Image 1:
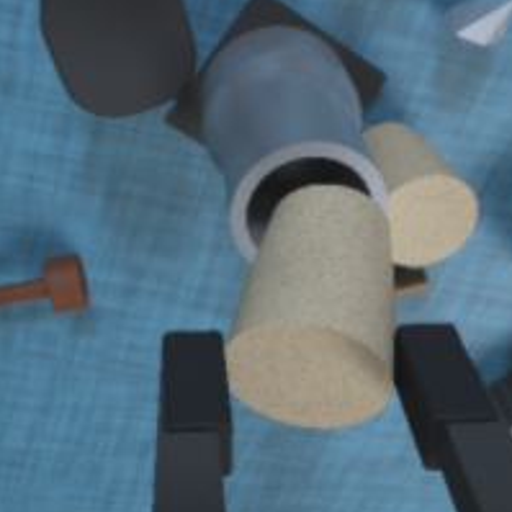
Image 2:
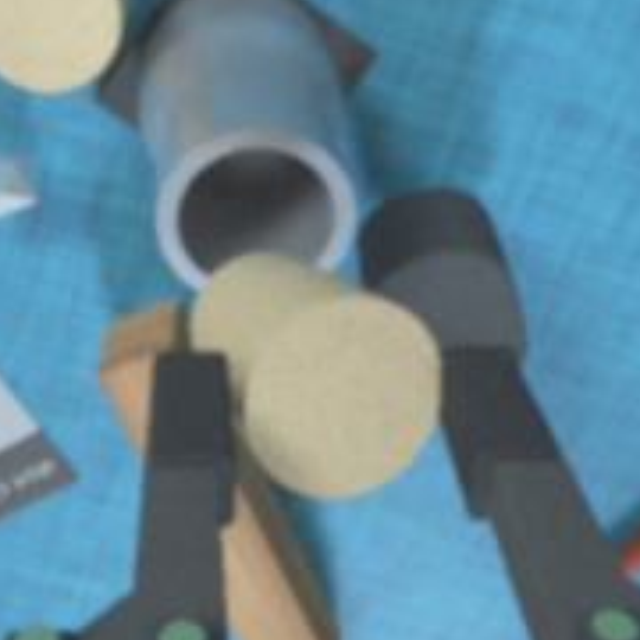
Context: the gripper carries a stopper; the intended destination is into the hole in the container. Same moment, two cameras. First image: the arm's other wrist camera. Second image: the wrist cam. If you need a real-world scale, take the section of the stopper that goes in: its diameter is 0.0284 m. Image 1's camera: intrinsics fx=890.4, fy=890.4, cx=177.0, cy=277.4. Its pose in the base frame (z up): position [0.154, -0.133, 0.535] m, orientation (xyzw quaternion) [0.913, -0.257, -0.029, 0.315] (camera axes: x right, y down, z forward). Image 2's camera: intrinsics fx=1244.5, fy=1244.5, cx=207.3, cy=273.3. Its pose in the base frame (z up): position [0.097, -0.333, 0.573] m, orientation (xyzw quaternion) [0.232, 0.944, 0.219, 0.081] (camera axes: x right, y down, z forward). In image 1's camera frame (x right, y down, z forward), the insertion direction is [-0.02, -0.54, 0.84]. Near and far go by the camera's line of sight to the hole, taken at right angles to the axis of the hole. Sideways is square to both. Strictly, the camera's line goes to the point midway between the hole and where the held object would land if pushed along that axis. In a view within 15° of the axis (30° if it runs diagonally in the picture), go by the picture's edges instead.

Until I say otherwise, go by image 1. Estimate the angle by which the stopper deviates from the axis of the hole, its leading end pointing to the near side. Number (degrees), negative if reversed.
9
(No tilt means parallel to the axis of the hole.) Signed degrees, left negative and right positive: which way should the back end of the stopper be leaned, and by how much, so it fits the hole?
+19°
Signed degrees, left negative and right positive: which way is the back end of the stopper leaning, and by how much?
-19°
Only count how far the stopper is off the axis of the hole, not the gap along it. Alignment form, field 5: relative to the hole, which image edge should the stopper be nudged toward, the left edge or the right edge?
Left edge
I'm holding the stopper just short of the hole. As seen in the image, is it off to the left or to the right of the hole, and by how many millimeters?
To the right, 3.3 mm
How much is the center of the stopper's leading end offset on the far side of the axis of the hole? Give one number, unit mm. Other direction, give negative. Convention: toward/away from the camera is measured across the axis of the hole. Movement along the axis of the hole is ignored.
-7.5
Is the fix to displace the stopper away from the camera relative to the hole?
Yes
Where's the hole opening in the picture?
(309, 214)
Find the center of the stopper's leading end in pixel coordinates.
(330, 229)
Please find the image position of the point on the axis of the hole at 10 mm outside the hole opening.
(315, 236)
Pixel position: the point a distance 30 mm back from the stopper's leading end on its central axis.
(310, 343)
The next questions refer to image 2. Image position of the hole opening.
(256, 220)
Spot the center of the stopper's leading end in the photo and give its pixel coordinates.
(259, 321)
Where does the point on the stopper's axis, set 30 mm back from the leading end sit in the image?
(325, 380)
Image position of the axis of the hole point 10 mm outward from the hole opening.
(259, 247)
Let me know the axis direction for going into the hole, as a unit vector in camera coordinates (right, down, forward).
[-0.03, -0.50, 0.86]
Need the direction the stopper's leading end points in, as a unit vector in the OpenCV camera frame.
[-0.29, -0.26, 0.92]
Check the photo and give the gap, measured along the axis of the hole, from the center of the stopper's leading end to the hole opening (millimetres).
21.1 mm
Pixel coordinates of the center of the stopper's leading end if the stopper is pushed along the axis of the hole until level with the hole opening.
(251, 259)
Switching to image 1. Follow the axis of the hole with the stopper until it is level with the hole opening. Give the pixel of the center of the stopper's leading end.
(314, 182)
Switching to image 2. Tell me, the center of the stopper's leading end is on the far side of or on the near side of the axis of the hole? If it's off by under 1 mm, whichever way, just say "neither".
Far side
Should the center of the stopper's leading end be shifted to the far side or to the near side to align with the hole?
Near side
